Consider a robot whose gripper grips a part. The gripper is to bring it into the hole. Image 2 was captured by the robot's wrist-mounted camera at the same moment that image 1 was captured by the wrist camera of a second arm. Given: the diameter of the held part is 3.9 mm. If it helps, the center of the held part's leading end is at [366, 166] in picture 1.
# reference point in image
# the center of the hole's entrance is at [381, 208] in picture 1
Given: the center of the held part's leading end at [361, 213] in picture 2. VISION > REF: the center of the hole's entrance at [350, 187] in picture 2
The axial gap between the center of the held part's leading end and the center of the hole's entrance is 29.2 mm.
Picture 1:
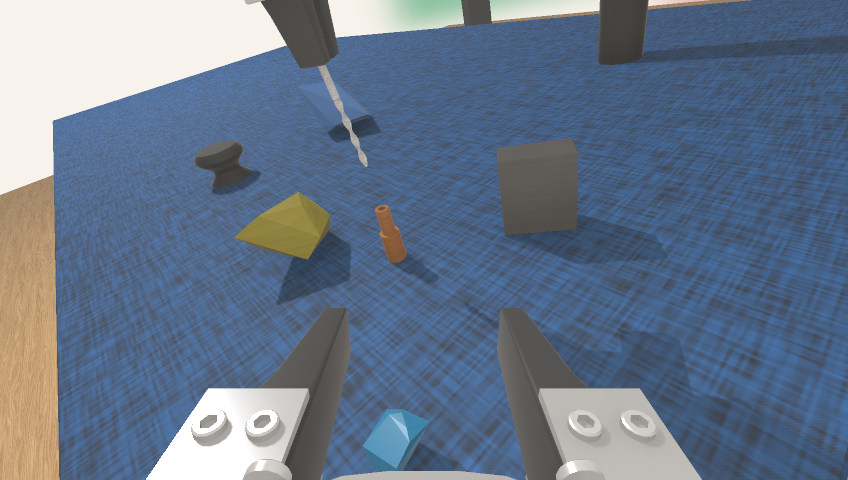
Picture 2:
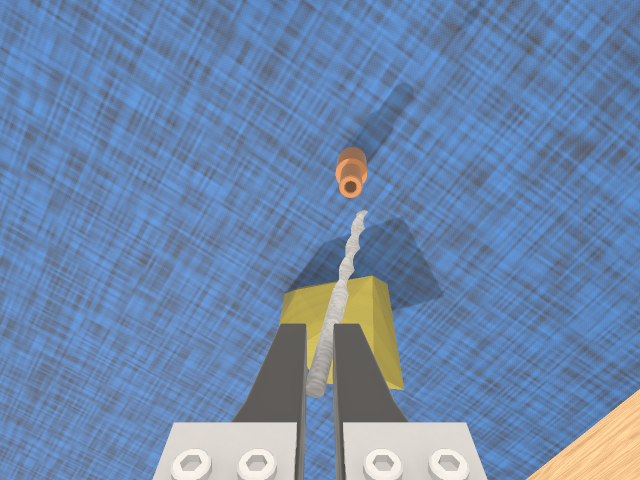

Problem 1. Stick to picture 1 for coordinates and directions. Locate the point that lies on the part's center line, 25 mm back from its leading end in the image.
[346, 121]
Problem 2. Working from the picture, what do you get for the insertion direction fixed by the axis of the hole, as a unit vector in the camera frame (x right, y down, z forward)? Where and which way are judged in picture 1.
[0.21, 0.79, 0.57]
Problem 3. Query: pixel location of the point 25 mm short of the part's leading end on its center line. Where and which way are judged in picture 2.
[348, 264]
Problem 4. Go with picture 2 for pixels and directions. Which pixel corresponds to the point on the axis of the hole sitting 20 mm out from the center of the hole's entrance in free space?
[349, 206]
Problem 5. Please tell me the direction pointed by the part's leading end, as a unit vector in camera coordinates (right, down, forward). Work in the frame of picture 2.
[0.21, -0.57, 0.79]
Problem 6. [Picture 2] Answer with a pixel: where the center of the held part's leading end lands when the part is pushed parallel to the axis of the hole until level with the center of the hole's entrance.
[361, 184]
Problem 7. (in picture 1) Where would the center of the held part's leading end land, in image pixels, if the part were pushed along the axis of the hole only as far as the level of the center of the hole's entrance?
[381, 211]
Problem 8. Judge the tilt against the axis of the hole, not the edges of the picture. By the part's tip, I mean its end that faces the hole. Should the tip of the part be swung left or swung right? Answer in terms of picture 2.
It should be swung left.
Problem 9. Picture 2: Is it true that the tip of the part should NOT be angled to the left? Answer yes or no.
no
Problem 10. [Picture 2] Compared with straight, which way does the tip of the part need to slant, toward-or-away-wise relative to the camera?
Away from the camera
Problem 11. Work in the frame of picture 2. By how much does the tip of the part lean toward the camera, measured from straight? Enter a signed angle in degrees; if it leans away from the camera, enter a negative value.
11°
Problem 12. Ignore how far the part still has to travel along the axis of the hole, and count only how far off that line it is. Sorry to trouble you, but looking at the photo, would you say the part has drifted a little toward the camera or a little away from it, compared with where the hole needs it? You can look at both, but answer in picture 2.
toward
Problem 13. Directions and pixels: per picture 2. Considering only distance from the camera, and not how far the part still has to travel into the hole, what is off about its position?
It is too close to the camera
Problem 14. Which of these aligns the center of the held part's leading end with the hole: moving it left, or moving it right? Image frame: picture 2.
Left
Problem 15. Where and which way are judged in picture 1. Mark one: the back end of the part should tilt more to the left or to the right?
right
